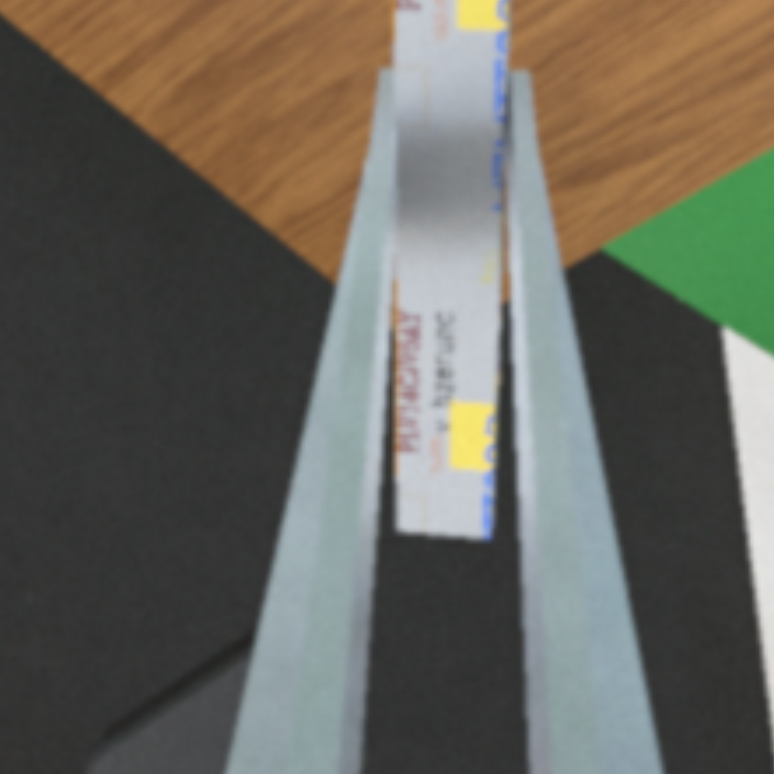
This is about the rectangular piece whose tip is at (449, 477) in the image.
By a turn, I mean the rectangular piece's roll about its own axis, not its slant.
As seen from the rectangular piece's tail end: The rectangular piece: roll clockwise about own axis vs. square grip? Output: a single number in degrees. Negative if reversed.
4
